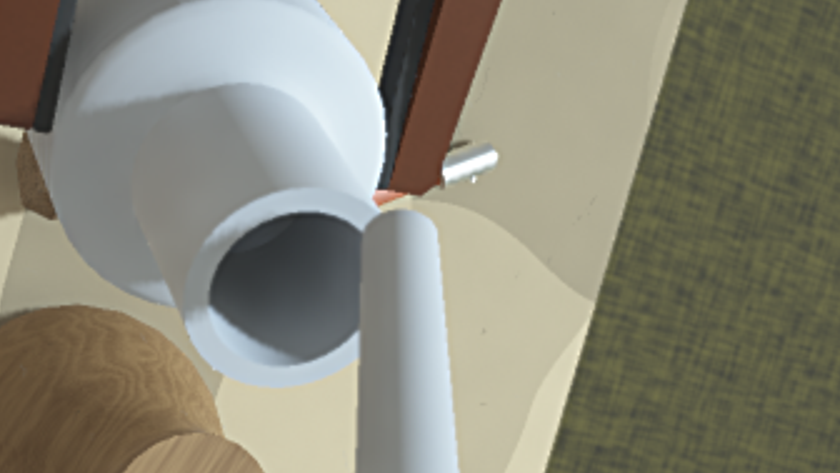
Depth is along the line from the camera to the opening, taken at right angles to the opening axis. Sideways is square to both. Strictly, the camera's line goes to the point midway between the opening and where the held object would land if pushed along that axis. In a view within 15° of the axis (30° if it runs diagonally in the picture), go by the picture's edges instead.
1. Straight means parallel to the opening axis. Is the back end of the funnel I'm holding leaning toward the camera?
No.

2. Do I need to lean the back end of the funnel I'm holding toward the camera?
Yes.

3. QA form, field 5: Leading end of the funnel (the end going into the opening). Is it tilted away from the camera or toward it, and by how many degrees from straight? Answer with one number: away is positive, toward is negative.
-5°

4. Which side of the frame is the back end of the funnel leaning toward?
Left

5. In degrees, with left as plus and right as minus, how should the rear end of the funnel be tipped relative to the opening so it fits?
-22°

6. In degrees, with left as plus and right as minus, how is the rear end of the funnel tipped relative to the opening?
+22°

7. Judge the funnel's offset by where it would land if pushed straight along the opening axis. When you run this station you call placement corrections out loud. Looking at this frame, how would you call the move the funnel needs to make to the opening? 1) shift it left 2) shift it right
1

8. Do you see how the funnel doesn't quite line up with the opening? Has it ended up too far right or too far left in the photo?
It's ended up too far right.

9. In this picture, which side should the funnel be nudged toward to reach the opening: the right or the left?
It should be nudged toward the left.

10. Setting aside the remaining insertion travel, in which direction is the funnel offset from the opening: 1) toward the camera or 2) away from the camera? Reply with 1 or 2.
1

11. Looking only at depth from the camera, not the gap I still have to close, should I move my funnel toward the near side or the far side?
Toward the far side.
